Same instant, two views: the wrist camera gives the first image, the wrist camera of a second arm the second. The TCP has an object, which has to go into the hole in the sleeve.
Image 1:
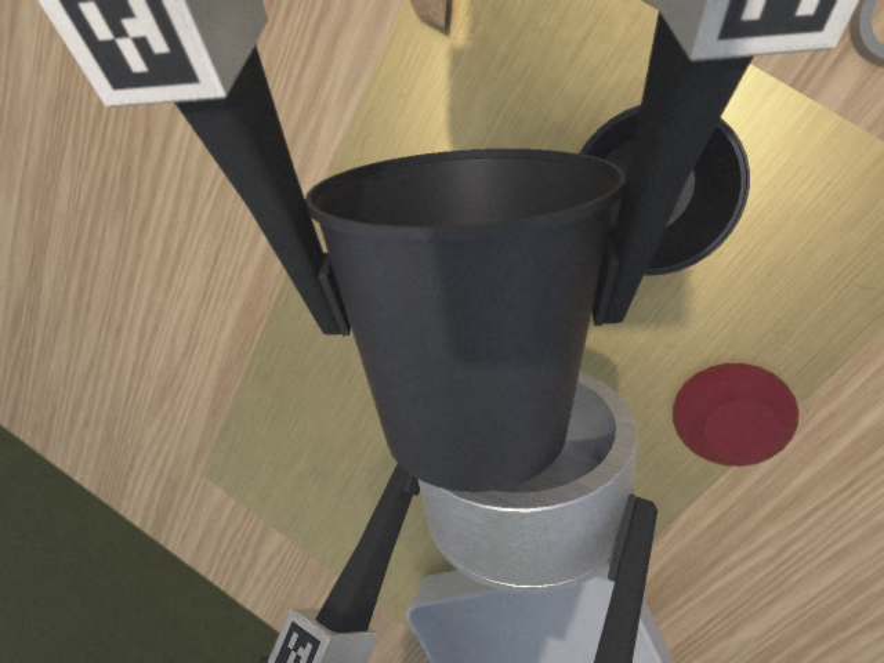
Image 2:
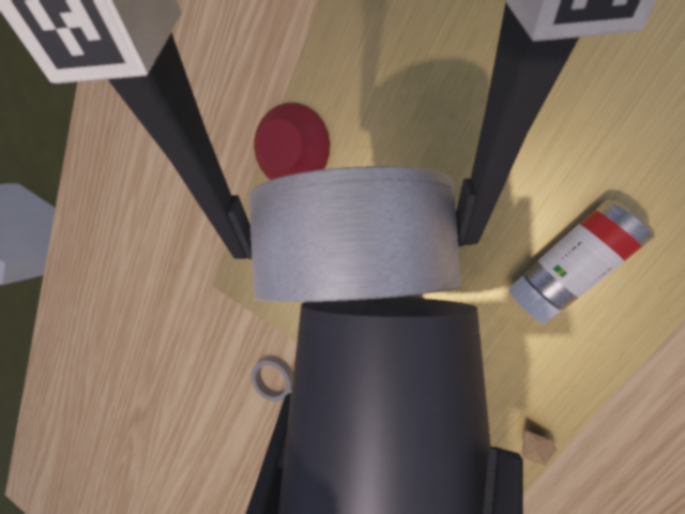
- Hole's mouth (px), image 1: [518, 422]
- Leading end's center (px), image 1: [475, 422]
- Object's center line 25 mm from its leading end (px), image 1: [470, 346]
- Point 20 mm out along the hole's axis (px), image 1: [513, 363]
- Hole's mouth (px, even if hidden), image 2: [356, 291]
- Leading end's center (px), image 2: [387, 304]
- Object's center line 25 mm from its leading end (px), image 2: [386, 390]
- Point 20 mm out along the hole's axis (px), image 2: [360, 355]
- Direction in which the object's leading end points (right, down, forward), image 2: [0.01, -1.00, 0.01]
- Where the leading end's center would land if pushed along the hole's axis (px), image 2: [386, 291]
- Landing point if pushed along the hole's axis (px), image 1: [476, 432]
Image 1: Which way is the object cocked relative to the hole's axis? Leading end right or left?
Left
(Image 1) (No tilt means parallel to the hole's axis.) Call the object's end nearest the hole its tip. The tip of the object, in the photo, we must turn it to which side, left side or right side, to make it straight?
right
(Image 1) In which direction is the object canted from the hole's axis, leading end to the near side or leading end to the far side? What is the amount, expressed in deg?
1.1° to the far side
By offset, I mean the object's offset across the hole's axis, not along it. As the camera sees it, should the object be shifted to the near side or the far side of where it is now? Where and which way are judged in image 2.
the far side
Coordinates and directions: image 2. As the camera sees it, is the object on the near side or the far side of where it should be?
the near side
